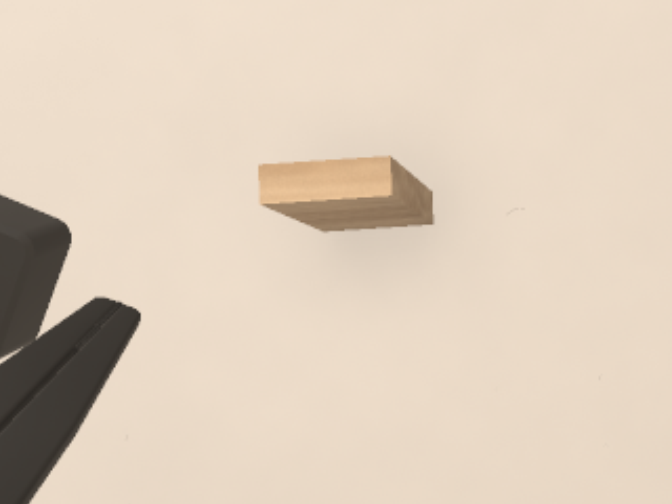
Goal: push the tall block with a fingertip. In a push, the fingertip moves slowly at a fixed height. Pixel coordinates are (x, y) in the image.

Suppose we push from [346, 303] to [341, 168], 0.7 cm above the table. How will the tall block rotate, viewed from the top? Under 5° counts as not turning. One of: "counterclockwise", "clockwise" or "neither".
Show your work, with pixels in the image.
In the image, it goes mostly up.
The center of mass is at [353, 197]. Projected to the push's height, it's at [375, 209].
The push's line passes left of the center of mass.
Pushing up, left of the center of mass, turns it clockwise.
Answer: clockwise
